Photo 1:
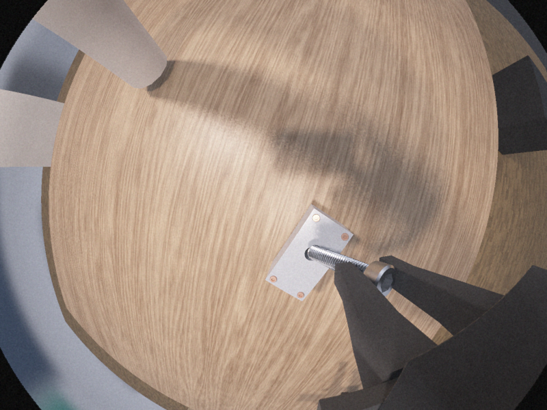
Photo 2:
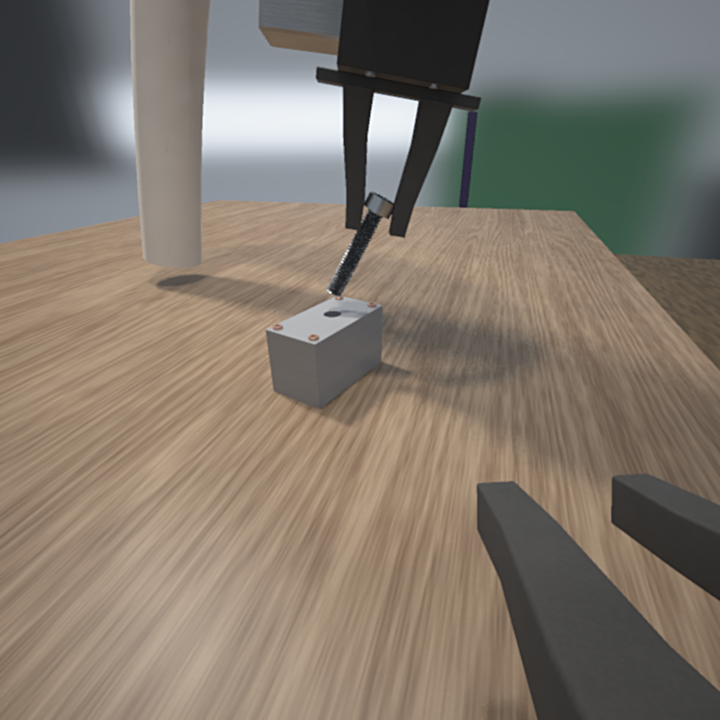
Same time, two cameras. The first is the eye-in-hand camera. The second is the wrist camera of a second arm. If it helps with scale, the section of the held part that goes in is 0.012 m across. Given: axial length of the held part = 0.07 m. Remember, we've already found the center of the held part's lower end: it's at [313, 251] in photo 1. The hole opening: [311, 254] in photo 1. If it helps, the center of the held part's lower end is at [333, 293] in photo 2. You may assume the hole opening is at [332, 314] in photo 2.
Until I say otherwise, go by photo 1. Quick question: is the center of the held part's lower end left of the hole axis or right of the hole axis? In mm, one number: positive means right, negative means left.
1.9

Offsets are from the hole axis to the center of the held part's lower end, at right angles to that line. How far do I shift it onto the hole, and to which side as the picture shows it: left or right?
1.9 mm to the left

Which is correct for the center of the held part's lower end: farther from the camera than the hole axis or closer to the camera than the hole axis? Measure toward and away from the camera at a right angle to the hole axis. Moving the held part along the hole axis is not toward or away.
Closer

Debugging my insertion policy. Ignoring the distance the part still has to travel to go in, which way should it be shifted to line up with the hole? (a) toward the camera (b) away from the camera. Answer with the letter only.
b
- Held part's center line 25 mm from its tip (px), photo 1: [333, 260]
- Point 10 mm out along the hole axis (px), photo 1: [312, 258]
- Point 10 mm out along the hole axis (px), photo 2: [331, 300]
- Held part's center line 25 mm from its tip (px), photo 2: [350, 261]
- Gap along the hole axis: 12.8 mm
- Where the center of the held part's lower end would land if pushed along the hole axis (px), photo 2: [334, 310]
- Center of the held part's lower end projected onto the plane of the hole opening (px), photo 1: [312, 246]
